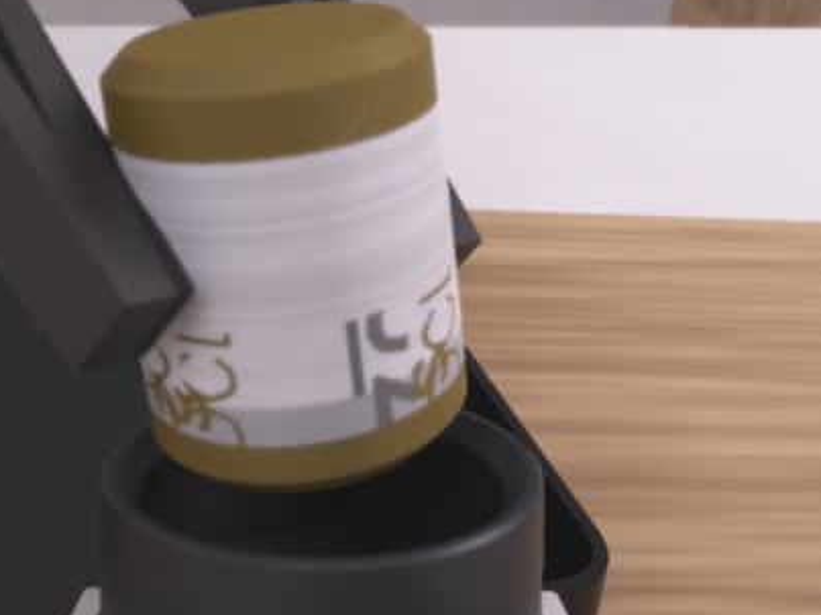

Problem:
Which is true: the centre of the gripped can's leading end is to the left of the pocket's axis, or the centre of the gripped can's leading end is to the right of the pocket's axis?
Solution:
left

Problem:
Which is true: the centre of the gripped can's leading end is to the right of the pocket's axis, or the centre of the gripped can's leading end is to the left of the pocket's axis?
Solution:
left

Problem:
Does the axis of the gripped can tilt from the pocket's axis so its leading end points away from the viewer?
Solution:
yes

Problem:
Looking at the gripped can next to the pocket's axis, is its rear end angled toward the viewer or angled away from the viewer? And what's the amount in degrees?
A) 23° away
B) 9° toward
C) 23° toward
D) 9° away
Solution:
B

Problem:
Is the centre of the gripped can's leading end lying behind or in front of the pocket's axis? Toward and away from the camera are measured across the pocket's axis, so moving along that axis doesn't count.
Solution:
in front

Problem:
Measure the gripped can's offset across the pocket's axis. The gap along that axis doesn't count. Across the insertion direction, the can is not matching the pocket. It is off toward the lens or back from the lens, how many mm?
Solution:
Toward the lens, 1.8 mm.

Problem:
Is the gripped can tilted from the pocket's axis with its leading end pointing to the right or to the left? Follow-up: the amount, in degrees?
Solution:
7° right

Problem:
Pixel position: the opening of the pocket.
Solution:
(323, 459)

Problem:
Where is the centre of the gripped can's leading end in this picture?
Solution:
(312, 415)

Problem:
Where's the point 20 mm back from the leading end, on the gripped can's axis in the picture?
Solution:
(284, 192)

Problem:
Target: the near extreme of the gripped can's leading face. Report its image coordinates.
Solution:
(313, 490)

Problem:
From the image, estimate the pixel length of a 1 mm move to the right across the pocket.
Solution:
11.5

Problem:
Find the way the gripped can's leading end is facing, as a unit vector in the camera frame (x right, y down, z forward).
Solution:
[0.11, 0.98, 0.19]

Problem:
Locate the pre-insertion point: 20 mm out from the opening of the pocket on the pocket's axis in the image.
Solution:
(326, 231)

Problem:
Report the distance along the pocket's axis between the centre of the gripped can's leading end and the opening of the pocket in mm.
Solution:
4.6 mm

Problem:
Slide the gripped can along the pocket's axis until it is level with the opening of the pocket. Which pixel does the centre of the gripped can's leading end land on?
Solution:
(311, 468)

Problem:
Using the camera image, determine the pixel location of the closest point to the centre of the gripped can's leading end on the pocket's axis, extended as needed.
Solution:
(323, 408)
